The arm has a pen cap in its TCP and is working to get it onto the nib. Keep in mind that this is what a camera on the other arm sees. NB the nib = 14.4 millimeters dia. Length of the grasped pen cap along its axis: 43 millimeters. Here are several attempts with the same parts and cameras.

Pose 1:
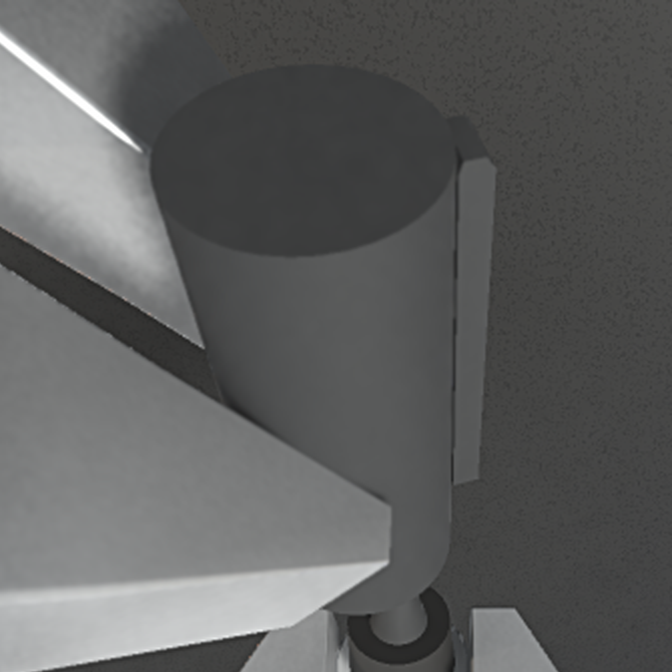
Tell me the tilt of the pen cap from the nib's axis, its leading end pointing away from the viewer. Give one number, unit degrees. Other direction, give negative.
5.1
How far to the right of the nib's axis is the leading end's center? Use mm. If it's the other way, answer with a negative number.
-3.2
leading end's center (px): x=361, y=537
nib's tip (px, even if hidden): x=396, y=588

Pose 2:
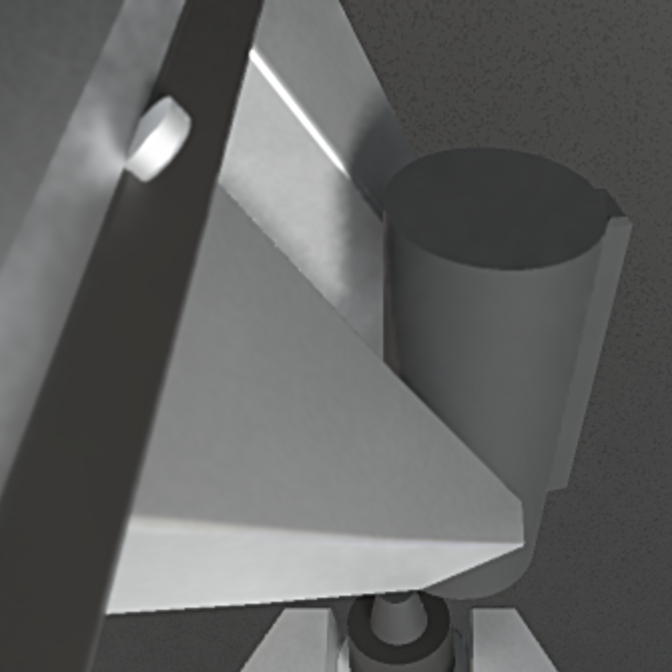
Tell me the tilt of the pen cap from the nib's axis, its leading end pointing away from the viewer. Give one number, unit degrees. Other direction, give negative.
-2.0
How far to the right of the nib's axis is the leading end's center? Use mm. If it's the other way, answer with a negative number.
7.7
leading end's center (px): x=458, y=539
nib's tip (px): x=396, y=588

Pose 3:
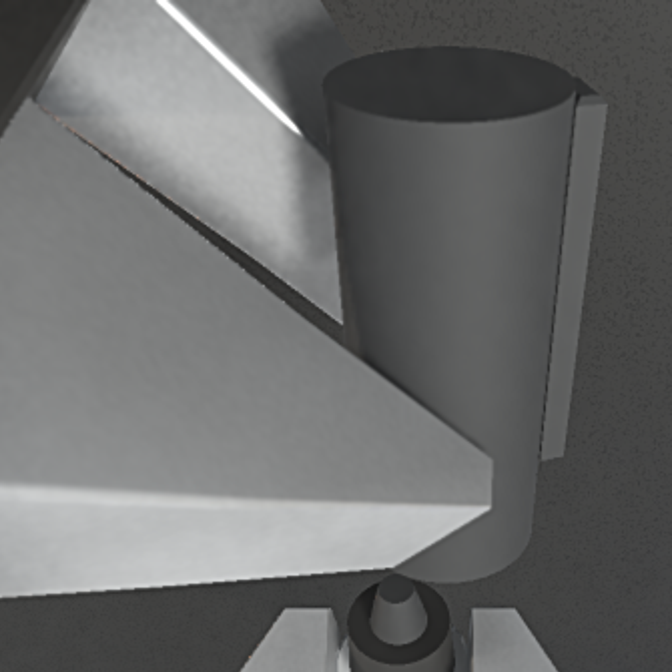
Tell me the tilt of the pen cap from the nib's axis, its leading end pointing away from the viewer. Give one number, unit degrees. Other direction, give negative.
-10.3
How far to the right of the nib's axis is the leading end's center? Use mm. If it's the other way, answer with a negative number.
6.0
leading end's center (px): x=446, y=524
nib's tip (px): x=396, y=588

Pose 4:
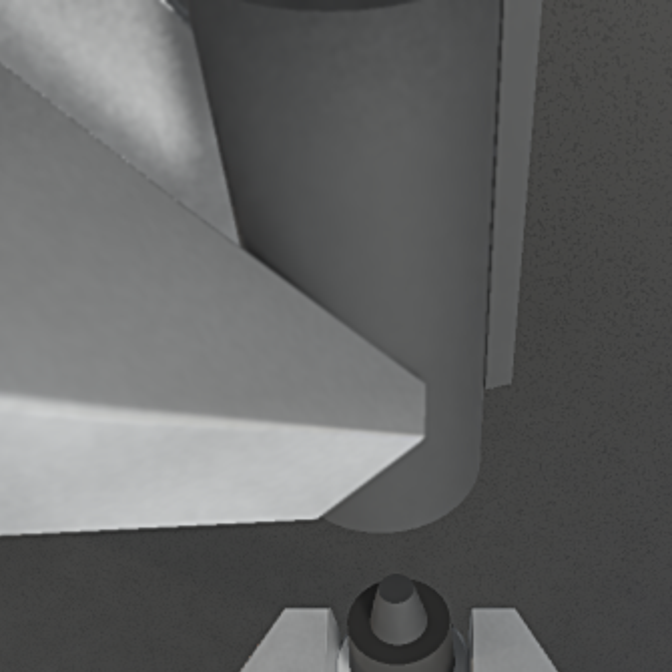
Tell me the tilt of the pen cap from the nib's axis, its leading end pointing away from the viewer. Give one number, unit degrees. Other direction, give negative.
0.0
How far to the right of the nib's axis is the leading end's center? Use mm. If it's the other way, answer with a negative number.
0.0
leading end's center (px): x=385, y=460
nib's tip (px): x=396, y=588
